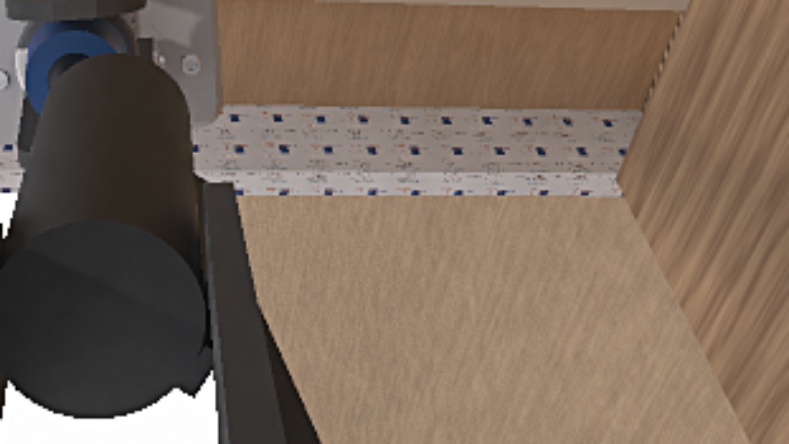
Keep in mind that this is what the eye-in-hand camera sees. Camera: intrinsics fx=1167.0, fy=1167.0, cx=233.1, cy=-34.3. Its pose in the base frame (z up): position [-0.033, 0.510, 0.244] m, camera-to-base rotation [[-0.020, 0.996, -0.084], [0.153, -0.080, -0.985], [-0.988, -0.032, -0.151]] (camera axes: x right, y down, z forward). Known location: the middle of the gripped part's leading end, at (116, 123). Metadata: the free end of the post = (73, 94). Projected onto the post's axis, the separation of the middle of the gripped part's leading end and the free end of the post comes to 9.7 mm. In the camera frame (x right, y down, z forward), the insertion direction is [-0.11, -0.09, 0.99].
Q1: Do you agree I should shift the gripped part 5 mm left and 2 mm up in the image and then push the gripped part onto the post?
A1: No. Tilt the gripped part's back end 3 degrees right and 7 degrees up in the image, pivoting on its leading end. Then make that move, and guide it straight on.
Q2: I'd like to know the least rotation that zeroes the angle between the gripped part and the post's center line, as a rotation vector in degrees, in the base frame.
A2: [-2, 0, 7]
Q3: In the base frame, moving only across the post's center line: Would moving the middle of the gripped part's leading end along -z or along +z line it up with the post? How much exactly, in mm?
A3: +z, 6 mm
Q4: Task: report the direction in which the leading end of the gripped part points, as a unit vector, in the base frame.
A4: [-0.30, -0.95, -0.08]
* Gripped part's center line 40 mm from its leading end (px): (100, 277)
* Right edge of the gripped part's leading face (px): (190, 123)
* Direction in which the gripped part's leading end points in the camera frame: [-0.06, -0.22, 0.97]
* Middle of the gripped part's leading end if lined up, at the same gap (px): (71, 110)
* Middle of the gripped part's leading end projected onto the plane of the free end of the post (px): (115, 107)
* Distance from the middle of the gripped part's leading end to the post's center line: 6 mm
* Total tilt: 8 degrees
